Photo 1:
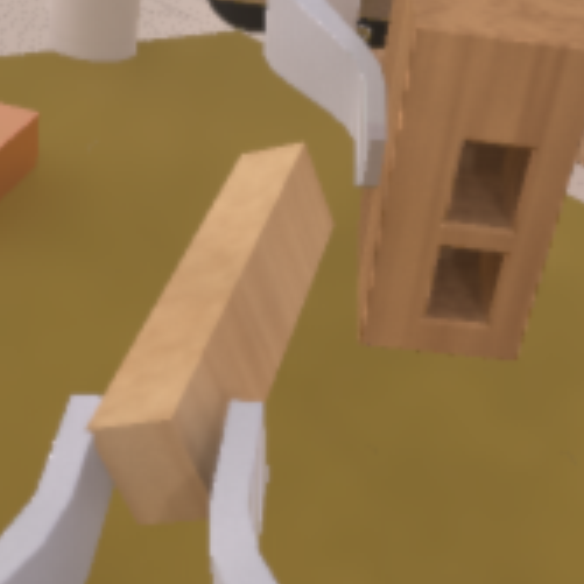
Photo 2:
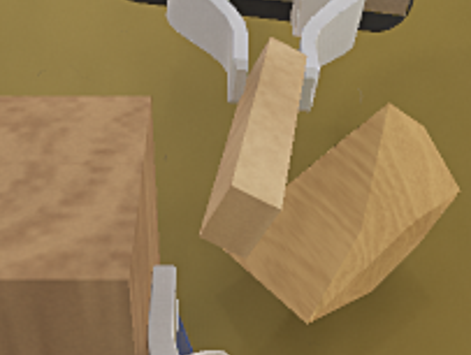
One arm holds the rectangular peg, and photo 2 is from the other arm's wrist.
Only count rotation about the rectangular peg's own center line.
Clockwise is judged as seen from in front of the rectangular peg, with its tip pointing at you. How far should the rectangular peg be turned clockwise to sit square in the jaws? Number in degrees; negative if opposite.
-18
